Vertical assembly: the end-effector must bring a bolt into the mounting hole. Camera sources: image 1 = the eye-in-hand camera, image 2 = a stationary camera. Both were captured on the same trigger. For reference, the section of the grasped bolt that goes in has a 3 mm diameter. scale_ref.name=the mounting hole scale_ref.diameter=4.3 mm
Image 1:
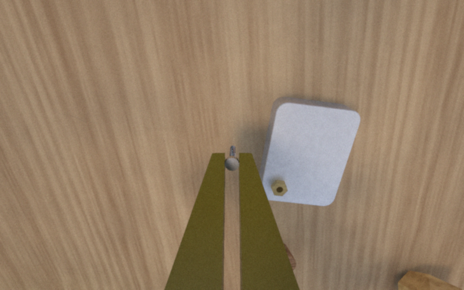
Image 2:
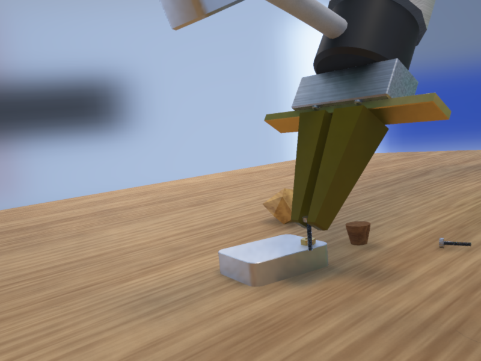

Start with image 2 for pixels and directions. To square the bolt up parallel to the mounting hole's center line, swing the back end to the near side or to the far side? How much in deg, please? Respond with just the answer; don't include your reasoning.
far side, 1°
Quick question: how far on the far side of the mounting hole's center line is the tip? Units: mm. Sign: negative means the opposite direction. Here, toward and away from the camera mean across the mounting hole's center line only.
-41.3
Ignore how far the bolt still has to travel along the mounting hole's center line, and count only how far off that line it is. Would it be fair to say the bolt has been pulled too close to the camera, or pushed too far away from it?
pulled
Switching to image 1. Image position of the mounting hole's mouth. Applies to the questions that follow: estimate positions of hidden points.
(279,189)
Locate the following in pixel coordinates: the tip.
(232,147)
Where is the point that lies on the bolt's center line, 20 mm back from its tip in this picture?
(231,163)
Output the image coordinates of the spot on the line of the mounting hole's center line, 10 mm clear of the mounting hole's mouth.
(282,199)
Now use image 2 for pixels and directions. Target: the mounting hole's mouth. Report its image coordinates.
(307,238)
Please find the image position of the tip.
(310,250)
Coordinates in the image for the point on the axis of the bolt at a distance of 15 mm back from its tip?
(308,226)
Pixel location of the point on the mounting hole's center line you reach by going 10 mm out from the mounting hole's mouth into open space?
(306,224)
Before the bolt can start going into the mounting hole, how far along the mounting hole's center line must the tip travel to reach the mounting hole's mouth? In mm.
2.8 mm
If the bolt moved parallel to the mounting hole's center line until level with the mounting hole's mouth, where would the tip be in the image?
(310,254)
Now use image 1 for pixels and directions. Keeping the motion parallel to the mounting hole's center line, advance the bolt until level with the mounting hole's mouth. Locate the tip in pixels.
(232,145)
